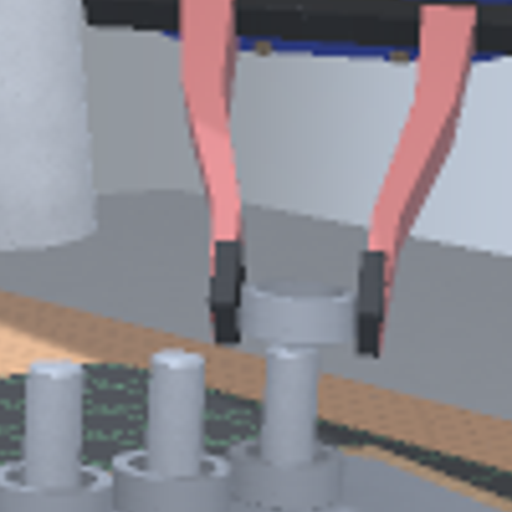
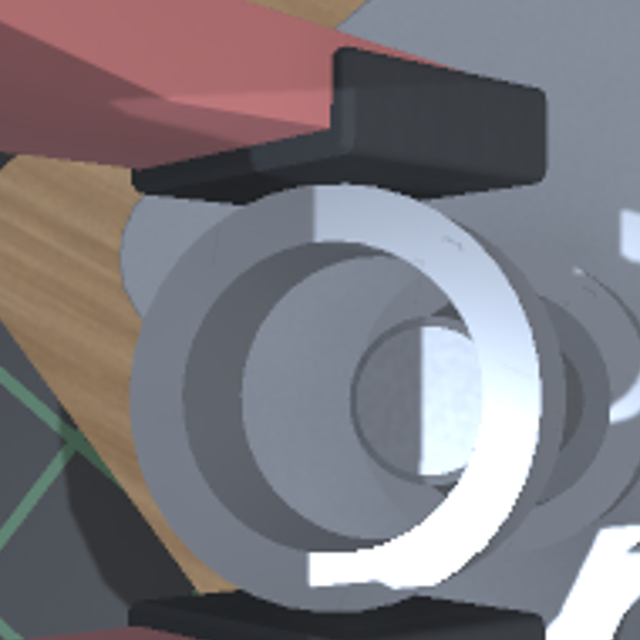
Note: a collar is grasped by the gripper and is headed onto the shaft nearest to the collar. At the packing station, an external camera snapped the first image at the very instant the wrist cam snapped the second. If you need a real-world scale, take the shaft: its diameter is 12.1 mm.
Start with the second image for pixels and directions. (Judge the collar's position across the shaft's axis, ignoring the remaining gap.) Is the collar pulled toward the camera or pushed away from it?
pushed

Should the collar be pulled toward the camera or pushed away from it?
pulled

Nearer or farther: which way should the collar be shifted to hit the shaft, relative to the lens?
Nearer
